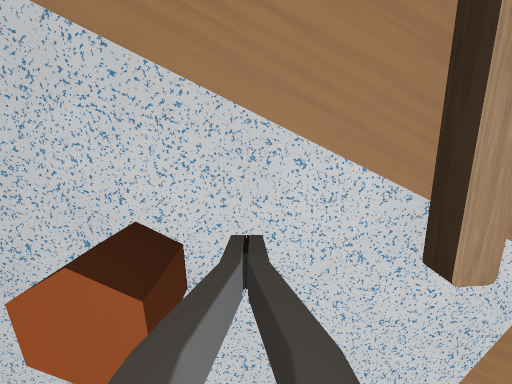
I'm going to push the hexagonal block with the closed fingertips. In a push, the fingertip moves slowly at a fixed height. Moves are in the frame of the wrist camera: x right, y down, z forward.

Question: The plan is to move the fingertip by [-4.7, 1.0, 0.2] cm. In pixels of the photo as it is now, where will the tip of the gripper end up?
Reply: [162, 267]

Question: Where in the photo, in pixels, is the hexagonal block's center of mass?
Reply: [118, 294]

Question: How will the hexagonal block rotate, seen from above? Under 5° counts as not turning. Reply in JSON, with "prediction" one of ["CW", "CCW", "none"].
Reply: {"prediction": "none"}
